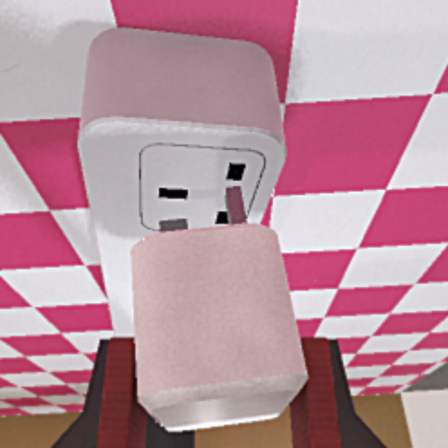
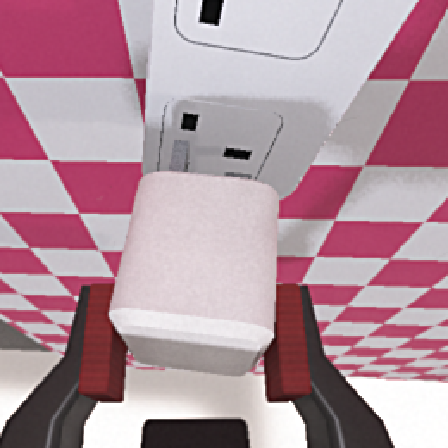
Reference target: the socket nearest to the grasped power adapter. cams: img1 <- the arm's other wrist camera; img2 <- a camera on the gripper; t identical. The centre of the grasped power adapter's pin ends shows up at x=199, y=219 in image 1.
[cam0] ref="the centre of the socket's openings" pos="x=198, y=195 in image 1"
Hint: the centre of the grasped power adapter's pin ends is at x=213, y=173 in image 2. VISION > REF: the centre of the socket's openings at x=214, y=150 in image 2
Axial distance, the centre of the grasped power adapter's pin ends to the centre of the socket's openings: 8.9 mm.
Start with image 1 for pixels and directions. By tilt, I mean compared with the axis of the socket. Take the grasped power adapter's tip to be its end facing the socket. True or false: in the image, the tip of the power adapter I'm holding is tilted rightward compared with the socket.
False
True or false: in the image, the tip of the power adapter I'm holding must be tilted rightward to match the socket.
True
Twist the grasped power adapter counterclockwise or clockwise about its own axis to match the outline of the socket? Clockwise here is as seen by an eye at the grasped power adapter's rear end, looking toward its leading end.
clockwise
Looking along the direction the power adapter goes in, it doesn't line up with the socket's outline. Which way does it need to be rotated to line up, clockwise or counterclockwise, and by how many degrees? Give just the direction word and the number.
clockwise 8.5
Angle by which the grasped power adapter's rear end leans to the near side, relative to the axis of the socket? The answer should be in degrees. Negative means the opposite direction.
-1.1
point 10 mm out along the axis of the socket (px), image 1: x=199, y=222
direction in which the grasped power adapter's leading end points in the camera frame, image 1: [-0.13, -0.91, 0.40]
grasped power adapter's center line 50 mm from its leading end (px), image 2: x=192, y=331
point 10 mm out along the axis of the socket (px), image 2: x=213, y=176
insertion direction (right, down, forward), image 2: [0.05, -0.89, 0.45]
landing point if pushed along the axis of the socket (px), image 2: x=214, y=150
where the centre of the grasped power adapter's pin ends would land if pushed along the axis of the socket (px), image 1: x=198, y=195
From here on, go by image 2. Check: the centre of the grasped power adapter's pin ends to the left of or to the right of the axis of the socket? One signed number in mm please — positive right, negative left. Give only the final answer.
0.0
